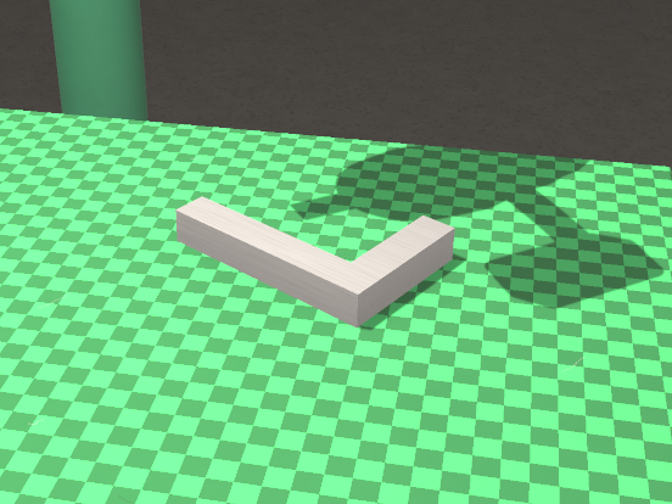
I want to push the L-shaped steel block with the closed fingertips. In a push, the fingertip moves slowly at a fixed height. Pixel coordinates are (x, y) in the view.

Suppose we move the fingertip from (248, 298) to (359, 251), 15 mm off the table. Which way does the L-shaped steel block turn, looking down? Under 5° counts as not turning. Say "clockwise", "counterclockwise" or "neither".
counterclockwise
